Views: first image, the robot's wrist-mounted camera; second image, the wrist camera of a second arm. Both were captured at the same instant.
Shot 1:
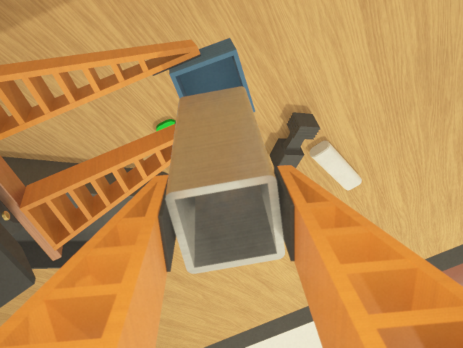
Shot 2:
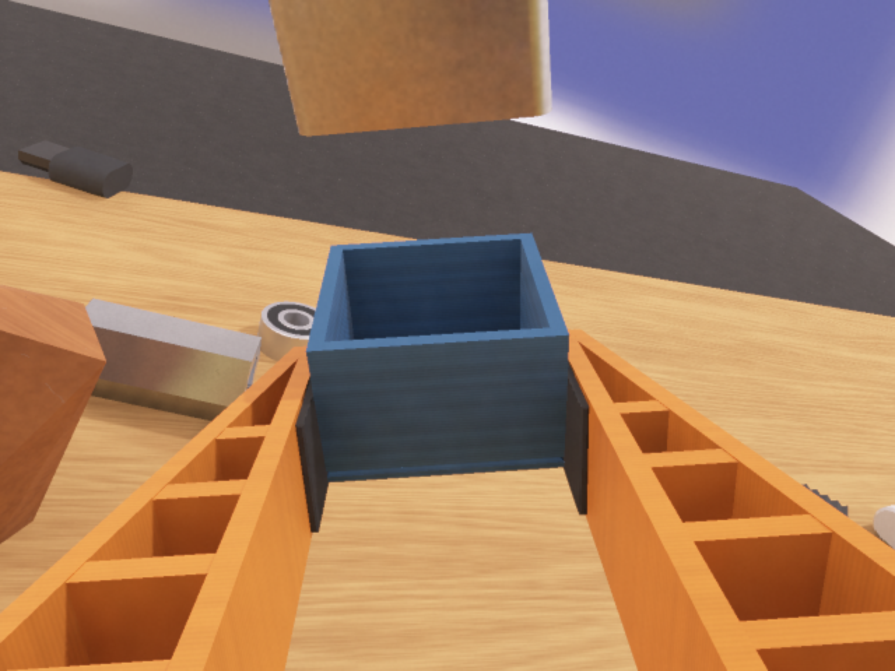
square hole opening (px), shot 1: (214, 93)
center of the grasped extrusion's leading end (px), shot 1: (217, 123)
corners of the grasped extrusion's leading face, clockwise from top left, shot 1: (177, 97), (245, 85), (254, 146), (192, 157)
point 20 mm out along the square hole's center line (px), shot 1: (218, 109)
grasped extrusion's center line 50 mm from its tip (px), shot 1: (223, 180)
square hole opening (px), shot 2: (434, 284)
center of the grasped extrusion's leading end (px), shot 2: (435, 89)
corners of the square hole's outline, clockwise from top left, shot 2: (342, 249), (520, 238), (550, 327), (324, 341)
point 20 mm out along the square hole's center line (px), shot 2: (426, 157)
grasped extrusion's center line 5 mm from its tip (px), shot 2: (430, 49)
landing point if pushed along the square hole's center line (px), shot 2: (446, 290)
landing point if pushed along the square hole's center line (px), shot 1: (211, 98)
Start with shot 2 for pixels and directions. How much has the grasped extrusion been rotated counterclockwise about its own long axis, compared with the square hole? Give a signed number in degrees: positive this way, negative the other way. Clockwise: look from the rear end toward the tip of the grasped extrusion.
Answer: -9
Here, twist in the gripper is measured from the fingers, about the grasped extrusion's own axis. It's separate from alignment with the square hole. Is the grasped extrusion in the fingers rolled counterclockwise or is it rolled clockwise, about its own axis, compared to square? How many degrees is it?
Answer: counterclockwise, 6 deg
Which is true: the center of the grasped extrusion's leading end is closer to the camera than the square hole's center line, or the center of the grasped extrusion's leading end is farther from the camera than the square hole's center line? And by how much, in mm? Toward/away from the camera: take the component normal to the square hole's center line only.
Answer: closer, 2.4 mm
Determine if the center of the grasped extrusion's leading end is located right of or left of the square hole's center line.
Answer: right
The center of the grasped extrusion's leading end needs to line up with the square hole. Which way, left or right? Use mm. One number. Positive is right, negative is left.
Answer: -1.8
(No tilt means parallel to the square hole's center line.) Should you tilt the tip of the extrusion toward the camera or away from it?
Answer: toward
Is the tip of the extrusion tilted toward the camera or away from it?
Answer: away
